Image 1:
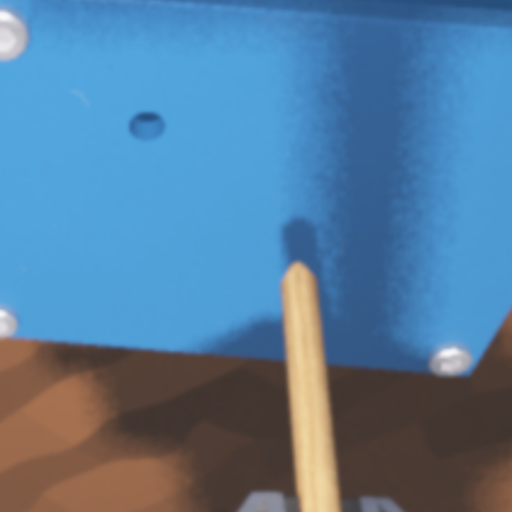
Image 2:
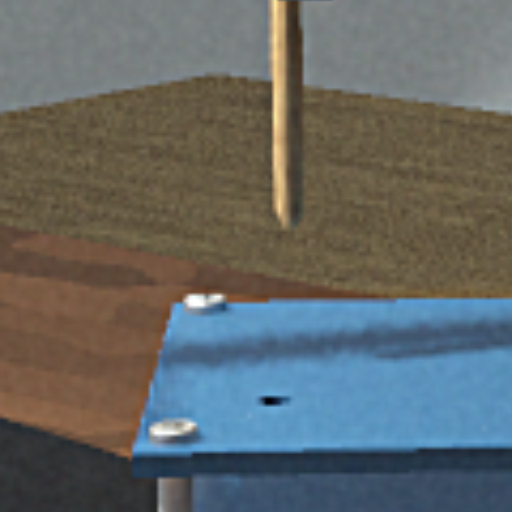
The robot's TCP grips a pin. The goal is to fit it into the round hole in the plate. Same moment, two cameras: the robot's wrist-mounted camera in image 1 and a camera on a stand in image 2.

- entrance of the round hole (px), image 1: (146, 126)
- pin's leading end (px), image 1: (297, 267)
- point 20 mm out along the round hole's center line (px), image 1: (142, 233)
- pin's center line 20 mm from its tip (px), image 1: (308, 392)
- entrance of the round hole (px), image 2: (275, 400)
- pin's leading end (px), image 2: (290, 227)
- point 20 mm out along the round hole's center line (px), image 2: (271, 267)
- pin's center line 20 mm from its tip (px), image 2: (287, 96)
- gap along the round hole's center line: 22 mm
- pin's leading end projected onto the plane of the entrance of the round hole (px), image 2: (294, 364)
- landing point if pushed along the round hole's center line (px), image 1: (291, 151)
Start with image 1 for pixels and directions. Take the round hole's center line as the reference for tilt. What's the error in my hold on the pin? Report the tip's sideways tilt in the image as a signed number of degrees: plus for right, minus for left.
-2°
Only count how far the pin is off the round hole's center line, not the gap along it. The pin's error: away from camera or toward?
Away from the camera.
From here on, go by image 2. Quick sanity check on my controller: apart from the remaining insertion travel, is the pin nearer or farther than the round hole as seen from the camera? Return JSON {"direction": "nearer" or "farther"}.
{"direction": "farther"}
